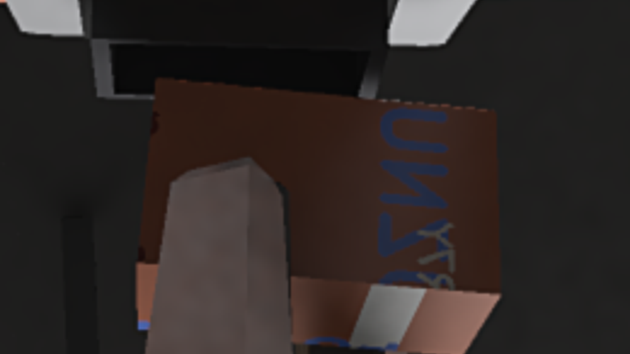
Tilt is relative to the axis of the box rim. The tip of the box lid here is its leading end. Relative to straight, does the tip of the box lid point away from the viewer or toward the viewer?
away
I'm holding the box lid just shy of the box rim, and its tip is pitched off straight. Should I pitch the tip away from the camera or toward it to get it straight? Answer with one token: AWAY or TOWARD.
TOWARD
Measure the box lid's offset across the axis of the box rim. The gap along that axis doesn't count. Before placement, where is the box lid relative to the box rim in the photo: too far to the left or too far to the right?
It's too far to the right.
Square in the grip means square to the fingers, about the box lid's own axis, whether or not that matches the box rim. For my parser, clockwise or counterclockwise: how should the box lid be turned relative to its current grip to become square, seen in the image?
counterclockwise
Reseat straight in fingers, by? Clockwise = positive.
-31°
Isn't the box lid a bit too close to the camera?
No
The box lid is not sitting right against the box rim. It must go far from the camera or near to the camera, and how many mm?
Near to the camera, by 1.2 mm.
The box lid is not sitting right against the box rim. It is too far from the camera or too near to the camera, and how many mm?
Too far from the camera, by 1.2 mm.
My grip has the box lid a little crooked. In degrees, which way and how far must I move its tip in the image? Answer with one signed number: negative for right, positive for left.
3°
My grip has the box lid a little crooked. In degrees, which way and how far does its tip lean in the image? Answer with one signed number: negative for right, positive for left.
-3°
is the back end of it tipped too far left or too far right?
left
